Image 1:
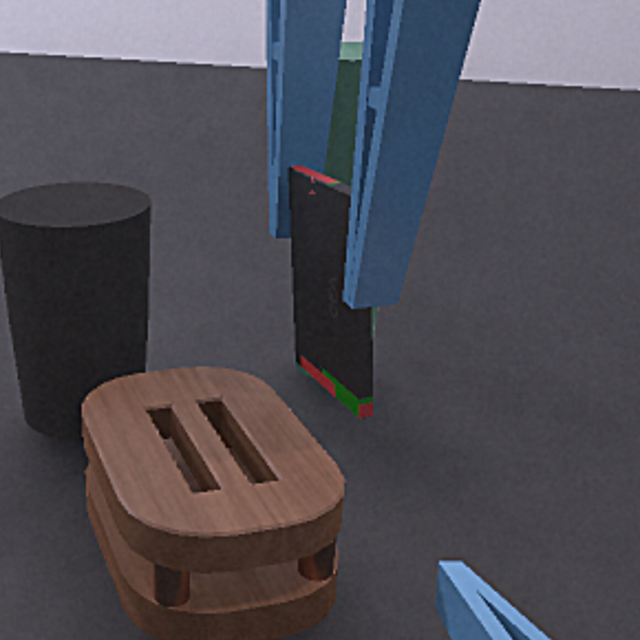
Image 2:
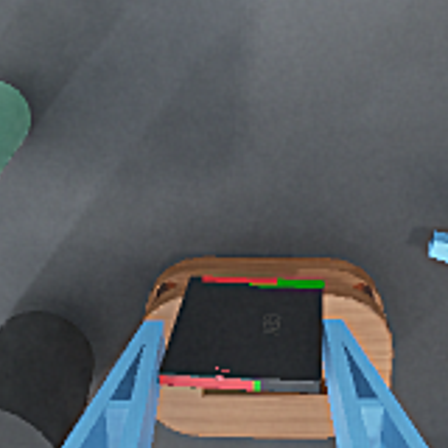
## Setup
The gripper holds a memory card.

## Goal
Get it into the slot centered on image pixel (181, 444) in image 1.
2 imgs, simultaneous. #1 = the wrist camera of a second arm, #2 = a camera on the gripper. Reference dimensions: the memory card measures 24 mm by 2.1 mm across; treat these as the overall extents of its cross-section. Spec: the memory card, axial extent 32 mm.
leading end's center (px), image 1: [331, 387]
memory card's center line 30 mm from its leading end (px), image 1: [327, 193]
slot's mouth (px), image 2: [270, 387]
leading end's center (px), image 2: [256, 282]
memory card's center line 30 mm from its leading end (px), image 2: [240, 377]
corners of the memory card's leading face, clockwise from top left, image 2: [190, 275], [324, 280], [323, 290], [190, 285]
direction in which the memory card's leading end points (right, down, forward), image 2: [0.12, -0.37, 0.92]
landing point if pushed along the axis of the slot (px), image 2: [257, 272]
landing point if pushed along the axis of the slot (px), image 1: [329, 414]
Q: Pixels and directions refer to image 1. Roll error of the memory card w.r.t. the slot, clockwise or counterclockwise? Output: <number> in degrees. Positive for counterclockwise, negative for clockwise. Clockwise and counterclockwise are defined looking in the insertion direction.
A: 0
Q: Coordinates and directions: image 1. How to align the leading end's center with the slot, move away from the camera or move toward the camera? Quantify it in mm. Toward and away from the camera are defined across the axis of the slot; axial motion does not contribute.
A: toward, 11.4 mm
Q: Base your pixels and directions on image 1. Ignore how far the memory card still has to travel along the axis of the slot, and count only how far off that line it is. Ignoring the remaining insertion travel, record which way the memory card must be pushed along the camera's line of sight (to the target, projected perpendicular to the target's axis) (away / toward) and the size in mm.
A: Toward, 11.4 mm
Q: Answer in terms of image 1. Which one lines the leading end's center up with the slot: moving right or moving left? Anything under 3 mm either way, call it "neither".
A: left
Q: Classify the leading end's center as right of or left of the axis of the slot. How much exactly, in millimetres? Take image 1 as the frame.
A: right, 22.1 mm
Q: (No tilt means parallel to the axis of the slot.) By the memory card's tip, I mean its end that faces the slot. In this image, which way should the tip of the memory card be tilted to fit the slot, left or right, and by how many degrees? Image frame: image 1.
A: Left, 5 degrees
